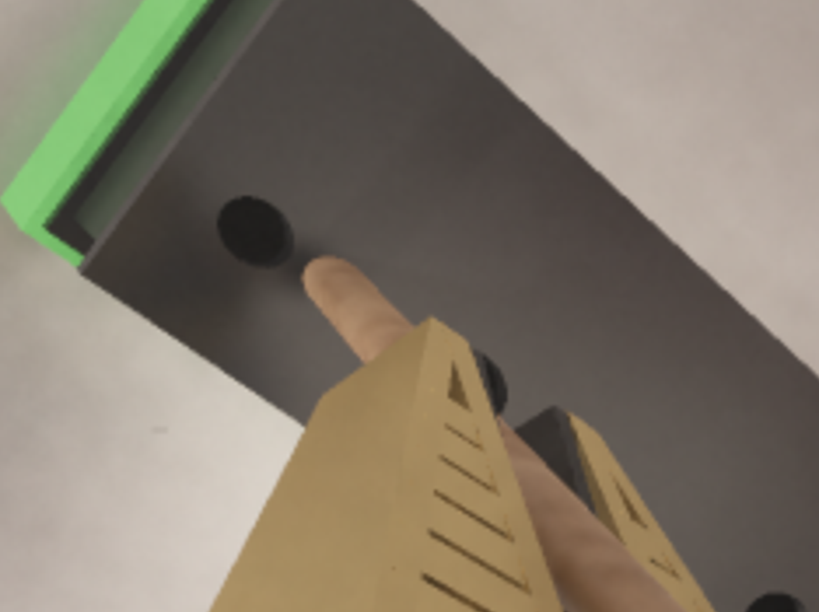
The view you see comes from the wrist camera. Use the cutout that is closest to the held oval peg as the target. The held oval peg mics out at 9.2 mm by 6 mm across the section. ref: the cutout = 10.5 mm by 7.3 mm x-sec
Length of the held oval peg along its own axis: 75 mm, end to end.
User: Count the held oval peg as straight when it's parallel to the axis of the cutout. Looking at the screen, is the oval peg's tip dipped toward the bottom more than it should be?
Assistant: No

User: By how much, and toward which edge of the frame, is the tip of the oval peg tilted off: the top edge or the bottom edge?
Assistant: 6° toward the top edge

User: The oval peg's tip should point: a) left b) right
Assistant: a

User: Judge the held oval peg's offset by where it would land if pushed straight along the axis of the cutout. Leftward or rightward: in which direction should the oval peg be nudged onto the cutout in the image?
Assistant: Leftward

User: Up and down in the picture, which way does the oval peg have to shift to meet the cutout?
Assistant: Up

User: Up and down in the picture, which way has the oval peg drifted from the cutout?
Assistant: Down
